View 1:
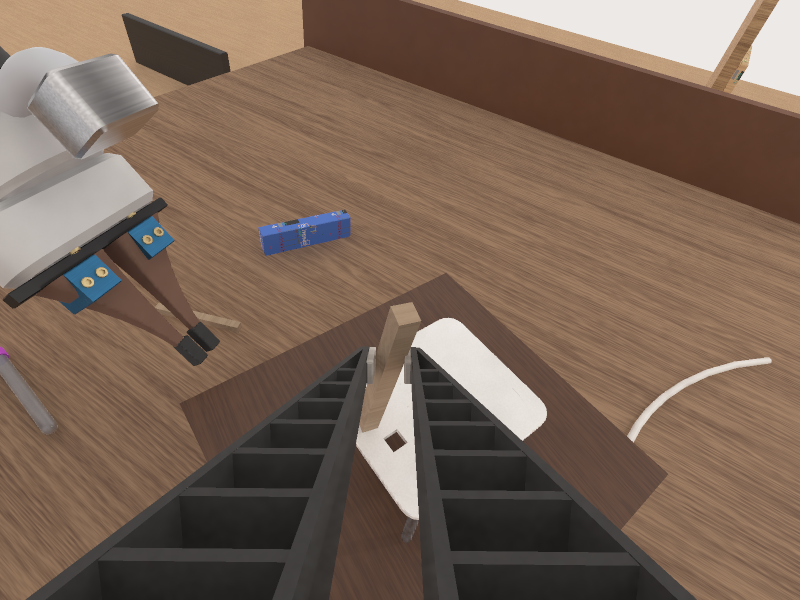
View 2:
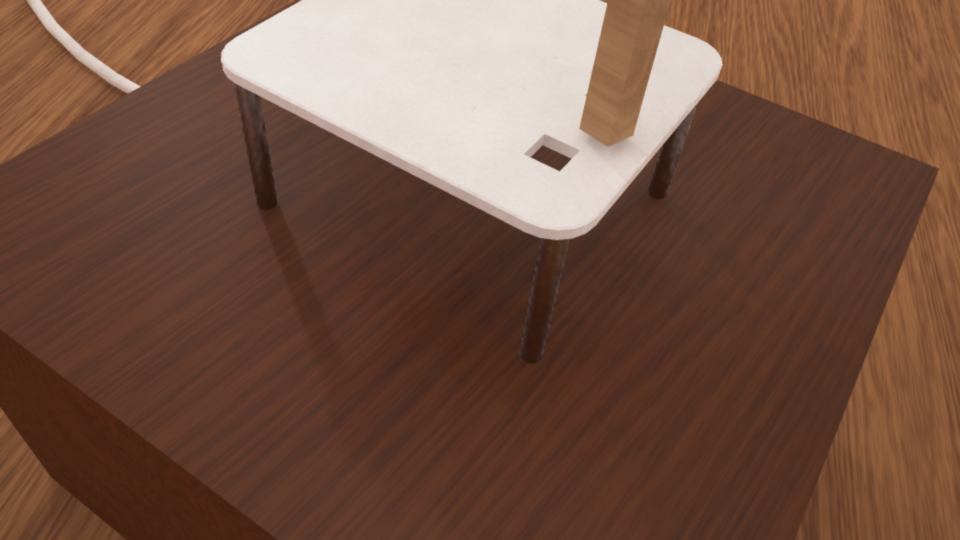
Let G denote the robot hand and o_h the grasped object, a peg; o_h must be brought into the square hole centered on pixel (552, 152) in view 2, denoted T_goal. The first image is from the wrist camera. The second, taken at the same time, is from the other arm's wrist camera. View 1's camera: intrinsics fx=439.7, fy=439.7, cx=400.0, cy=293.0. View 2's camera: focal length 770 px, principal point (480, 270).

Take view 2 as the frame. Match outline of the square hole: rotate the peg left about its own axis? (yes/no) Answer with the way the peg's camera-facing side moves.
No

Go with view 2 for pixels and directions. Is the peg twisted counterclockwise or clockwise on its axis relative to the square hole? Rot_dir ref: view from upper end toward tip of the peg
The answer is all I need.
Clockwise

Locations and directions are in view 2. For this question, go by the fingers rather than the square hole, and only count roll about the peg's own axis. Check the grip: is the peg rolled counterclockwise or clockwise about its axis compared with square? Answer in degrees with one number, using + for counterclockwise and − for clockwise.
22

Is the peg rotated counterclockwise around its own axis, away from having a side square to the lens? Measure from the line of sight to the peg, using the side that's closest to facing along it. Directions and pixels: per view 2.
No

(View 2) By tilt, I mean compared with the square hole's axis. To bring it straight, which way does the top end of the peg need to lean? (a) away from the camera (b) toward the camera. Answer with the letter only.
b

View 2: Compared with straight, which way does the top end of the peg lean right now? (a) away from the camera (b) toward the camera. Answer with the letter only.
a

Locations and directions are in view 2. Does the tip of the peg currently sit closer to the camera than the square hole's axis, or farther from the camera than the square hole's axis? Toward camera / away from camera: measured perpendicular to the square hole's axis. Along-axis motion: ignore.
Farther

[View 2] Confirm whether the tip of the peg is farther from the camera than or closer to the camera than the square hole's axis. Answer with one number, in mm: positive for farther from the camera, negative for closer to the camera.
7.7

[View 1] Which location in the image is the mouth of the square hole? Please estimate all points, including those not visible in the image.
(364, 400)

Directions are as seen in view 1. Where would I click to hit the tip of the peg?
(367, 422)

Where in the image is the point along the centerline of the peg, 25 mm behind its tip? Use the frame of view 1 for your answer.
(376, 398)

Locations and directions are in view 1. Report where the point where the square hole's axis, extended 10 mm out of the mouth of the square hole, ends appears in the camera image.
(365, 389)

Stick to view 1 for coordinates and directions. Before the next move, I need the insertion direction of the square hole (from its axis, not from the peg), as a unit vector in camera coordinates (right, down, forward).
[-0.10, 0.68, 0.72]

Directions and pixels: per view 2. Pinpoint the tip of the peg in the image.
(606, 132)

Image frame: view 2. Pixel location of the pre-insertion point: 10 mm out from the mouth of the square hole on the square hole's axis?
(560, 108)

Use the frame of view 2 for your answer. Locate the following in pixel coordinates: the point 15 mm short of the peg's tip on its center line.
(624, 59)

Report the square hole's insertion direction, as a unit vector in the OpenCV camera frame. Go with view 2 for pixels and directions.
[-0.07, 0.67, 0.74]

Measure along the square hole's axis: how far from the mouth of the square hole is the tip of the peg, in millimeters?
1.2 mm

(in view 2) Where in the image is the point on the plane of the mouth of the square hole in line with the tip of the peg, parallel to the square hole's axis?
(604, 137)

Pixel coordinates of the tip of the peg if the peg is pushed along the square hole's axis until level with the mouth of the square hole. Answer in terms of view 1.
(367, 424)
